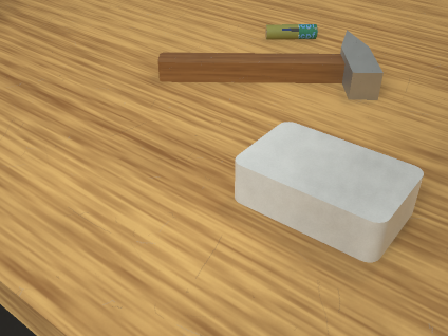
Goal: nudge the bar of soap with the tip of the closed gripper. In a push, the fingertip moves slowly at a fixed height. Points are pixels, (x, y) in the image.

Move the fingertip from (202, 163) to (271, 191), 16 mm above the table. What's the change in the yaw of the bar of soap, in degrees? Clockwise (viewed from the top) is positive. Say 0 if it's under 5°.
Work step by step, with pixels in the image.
In the image, it goes mostly right.
The center of mass is at (324, 184).
The push's line passes below the center of mass.
Pushing right, below the center of mass, turns it counterclockwise.
Answer: -14
